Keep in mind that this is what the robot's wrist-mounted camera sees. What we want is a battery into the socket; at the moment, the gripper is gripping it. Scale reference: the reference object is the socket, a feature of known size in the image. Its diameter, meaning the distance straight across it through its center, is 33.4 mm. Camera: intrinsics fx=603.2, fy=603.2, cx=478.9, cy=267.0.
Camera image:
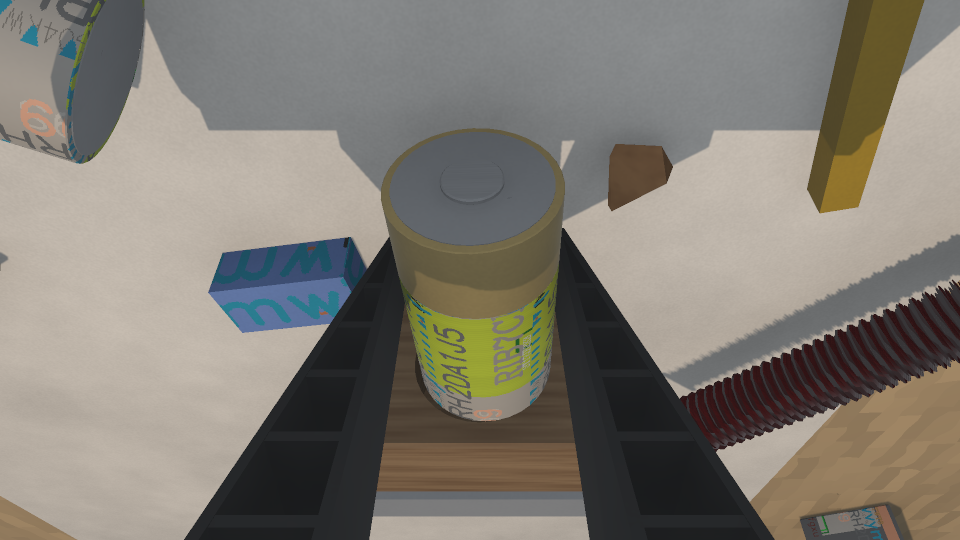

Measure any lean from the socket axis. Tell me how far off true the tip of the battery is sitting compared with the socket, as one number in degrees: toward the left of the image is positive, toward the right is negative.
-2.7°

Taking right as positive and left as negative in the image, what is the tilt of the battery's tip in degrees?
2.7°

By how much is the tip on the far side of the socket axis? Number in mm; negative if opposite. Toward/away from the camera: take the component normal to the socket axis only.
-1.0
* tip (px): (485, 362)
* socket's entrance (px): (479, 362)
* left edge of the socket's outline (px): (415, 361)
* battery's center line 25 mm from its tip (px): (481, 303)
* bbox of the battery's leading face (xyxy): [421, 310, 550, 421]
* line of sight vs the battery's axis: 31.2 deg
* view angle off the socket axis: 31.1 deg
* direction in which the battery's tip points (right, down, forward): [0.05, 0.64, 0.76]
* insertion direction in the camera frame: [0.00, 0.64, 0.76]
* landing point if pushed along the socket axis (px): (485, 365)
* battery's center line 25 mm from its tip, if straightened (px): (486, 303)
